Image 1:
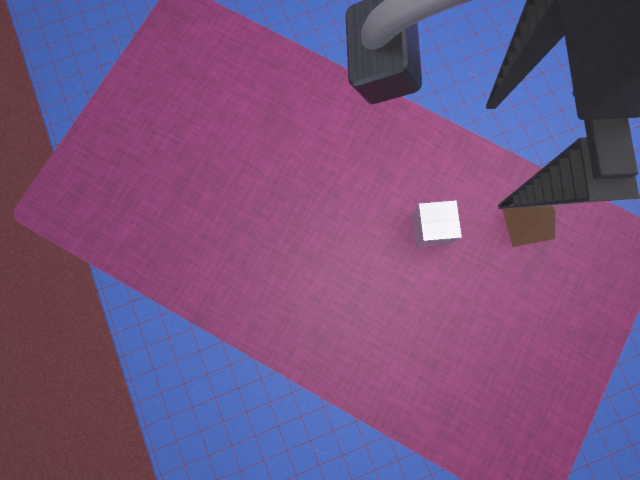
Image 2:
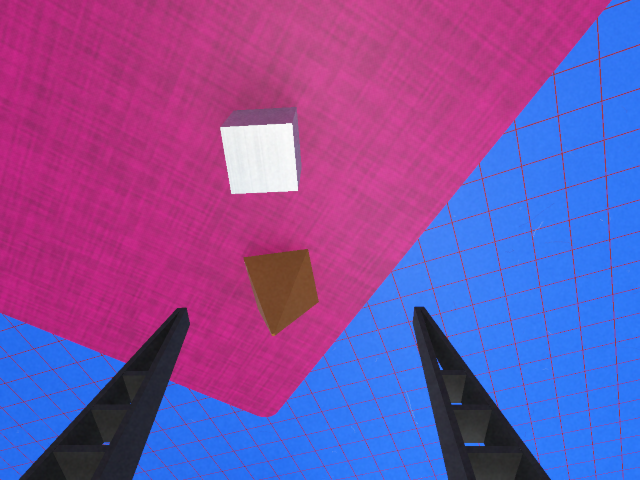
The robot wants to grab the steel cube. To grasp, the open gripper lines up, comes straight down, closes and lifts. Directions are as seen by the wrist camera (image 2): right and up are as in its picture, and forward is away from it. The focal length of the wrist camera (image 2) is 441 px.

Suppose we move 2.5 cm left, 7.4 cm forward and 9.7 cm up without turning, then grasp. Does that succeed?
No
